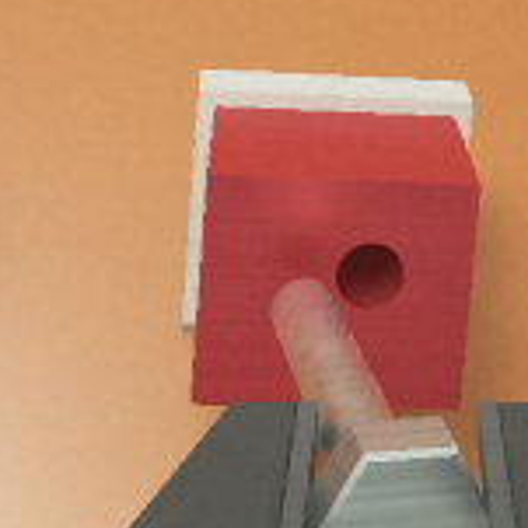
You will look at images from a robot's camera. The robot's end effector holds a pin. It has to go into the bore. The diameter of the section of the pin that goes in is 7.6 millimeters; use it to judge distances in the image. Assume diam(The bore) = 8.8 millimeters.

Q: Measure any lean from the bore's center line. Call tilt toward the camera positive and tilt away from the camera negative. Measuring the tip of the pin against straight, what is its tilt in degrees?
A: -4°
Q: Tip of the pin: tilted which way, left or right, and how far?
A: 10° to the left
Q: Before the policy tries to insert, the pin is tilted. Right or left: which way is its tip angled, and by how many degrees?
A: Left, 10 degrees
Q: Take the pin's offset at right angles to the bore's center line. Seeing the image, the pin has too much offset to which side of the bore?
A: The left
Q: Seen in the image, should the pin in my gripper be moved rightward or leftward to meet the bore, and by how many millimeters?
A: Rightward, 8.8 mm
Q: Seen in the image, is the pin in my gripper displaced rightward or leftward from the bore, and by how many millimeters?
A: Leftward, 8.8 mm
